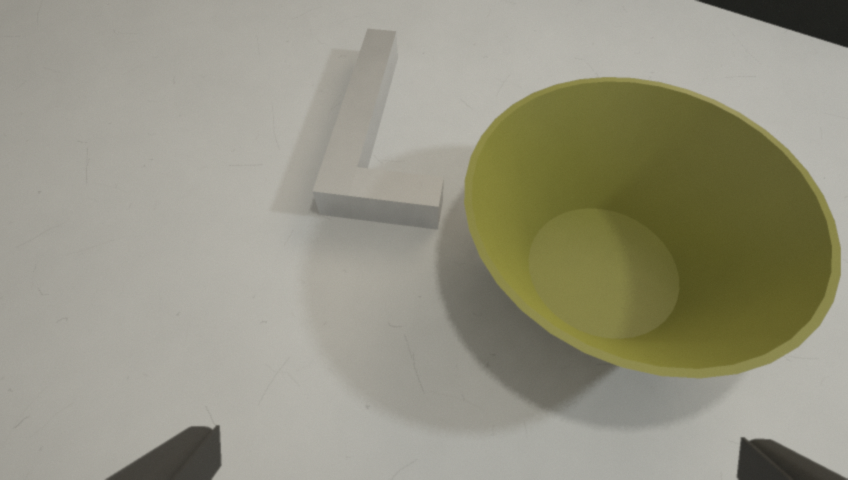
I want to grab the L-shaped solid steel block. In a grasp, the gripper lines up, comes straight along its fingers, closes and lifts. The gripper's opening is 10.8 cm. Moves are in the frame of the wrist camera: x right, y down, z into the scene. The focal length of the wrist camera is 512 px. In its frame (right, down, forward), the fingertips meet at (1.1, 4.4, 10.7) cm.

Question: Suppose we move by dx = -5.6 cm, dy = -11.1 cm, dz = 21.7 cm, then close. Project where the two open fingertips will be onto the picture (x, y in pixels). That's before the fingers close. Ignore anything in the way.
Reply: (268, 132) and (438, 134)

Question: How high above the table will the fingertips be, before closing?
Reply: 1.1 cm

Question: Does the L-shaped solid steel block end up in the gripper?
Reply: Yes

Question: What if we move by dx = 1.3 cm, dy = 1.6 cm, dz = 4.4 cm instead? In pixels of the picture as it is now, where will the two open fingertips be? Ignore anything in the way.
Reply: (323, 439) and (690, 447)

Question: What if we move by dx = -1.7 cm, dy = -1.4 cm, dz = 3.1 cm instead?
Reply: (203, 348) and (605, 356)
